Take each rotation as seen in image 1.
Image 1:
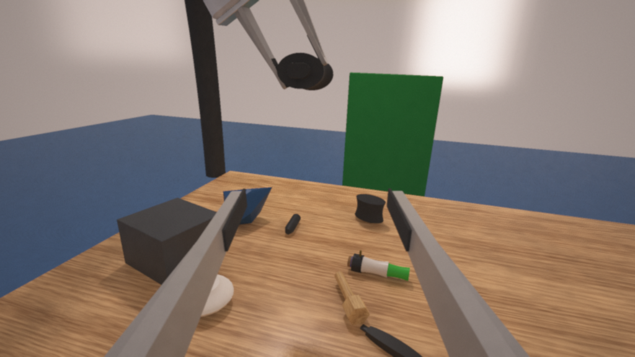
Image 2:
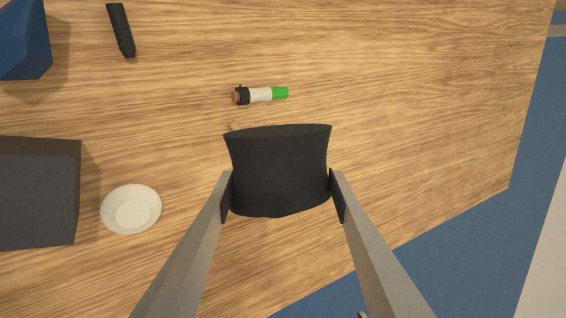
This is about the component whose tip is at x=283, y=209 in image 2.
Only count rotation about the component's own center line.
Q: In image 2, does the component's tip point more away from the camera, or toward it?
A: Away

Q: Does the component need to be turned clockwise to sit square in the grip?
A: No

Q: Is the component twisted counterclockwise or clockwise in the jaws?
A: Clockwise
